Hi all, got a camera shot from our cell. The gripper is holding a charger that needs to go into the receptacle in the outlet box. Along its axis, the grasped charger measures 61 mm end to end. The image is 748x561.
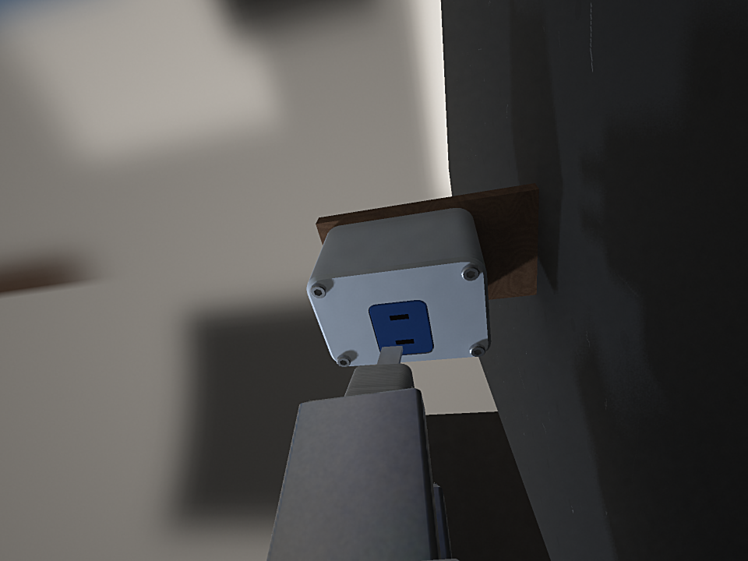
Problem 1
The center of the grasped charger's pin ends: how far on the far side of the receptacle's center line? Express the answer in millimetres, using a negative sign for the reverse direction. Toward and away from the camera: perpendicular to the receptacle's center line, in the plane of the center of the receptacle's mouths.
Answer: -9.8
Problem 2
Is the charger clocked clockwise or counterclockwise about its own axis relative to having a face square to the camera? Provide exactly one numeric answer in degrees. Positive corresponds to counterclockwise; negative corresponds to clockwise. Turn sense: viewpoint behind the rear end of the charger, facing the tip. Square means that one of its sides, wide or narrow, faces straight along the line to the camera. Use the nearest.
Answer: 20
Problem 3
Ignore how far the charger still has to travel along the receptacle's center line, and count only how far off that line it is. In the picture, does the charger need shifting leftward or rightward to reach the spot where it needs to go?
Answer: It needs shifting rightward.
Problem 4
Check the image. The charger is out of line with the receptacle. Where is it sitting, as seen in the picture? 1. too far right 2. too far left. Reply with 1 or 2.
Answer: 2
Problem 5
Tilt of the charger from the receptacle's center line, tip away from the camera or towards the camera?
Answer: Away
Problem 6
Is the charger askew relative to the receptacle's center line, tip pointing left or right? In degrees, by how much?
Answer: 5° right
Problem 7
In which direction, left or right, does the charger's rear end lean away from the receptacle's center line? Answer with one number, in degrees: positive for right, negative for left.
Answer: -5
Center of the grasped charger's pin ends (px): (395,365)
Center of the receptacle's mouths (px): (402,329)
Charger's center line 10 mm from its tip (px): (391,385)
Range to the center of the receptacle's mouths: 15.1 cm
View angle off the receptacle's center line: 42°
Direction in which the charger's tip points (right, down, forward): [0.18, -0.36, 0.92]
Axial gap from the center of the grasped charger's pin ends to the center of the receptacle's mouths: 27.4 mm
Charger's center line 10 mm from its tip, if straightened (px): (394,391)
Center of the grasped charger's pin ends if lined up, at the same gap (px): (398,386)
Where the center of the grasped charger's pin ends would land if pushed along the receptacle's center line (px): (399,309)
